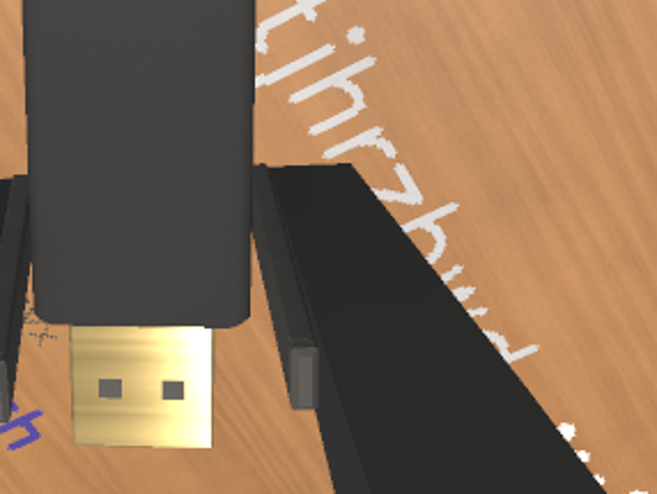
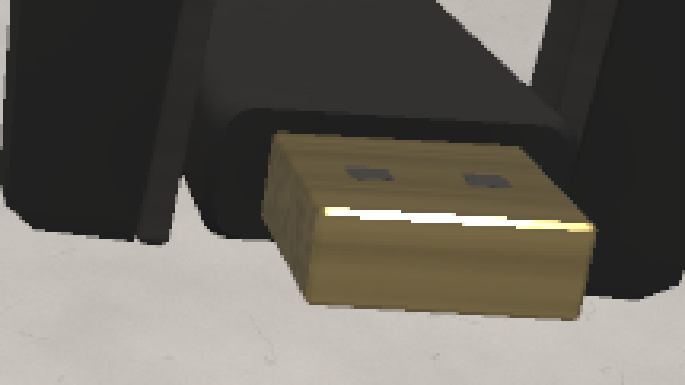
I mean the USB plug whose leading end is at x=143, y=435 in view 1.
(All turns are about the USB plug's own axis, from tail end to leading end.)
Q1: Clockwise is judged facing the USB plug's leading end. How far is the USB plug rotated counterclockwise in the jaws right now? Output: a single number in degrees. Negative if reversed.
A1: 4.0
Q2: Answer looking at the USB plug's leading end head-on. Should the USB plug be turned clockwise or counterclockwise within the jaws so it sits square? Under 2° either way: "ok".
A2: Clockwise
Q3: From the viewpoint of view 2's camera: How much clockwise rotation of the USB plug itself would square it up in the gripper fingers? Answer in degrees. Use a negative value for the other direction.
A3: 4.0
